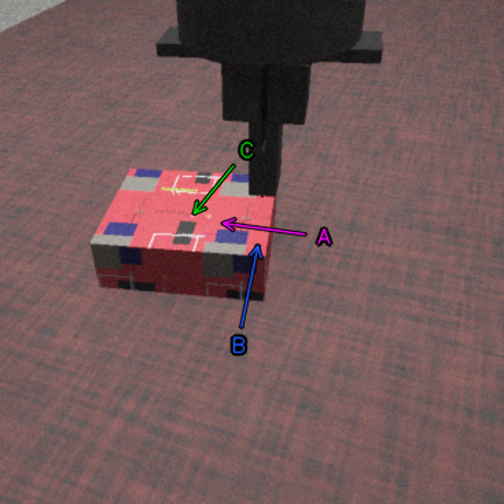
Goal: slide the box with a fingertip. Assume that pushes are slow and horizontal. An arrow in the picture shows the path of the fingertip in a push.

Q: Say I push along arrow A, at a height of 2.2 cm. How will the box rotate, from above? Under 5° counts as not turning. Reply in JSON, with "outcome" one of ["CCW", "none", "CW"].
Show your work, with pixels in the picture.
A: The push goes from (305, 234) to (223, 223).
In the picture, it goes mostly left.
The center of mass is at (191, 229). Projected to the push's height, it's at (191, 218).
The push's line passes through the center of mass.
Pushing left, through the center of mass, slides it with almost no turn.
Answer: {"outcome": "none"}
